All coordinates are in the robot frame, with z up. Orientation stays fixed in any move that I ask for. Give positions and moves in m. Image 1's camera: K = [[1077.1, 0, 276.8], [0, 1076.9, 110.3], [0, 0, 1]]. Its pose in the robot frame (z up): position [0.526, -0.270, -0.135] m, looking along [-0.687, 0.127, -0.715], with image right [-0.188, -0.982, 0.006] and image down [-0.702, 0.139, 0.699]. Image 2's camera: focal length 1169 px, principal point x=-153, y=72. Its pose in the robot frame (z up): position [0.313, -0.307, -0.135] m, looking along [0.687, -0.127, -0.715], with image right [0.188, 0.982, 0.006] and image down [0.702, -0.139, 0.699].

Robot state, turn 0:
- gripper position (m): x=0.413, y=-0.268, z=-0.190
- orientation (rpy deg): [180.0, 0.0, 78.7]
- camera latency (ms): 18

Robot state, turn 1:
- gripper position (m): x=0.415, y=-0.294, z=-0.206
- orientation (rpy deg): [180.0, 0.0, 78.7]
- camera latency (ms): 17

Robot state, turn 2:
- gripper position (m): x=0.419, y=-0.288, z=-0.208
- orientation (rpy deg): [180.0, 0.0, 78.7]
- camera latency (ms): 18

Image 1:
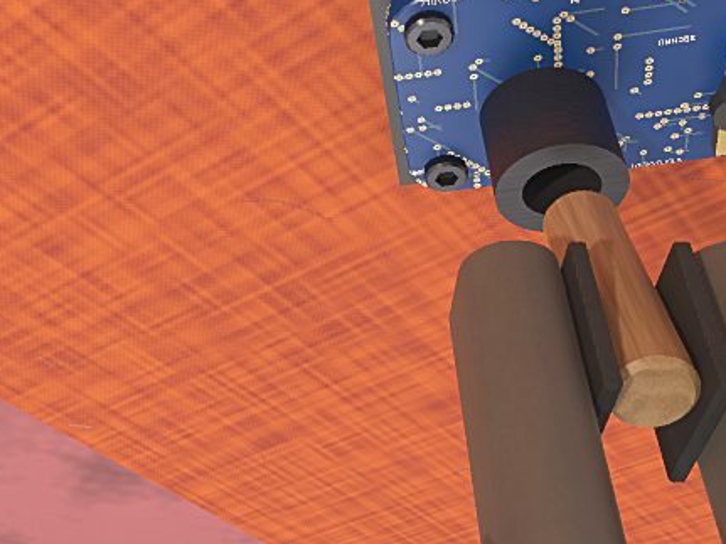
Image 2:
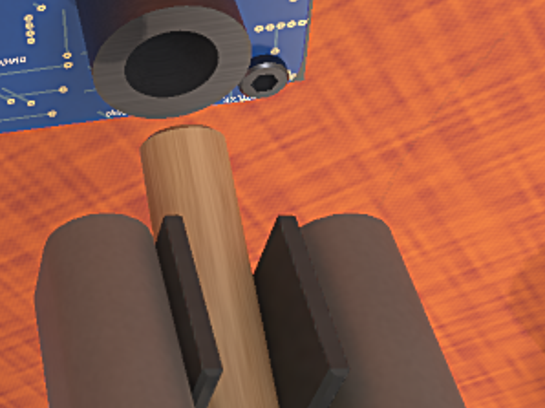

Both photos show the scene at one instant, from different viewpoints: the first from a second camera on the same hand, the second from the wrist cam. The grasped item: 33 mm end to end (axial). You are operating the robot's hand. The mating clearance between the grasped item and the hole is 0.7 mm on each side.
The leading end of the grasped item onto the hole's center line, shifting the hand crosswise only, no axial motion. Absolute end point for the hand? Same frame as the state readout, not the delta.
x=0.415, y=-0.287, z=-0.208
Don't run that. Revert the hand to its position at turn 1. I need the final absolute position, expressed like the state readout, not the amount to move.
x=0.415, y=-0.294, z=-0.206
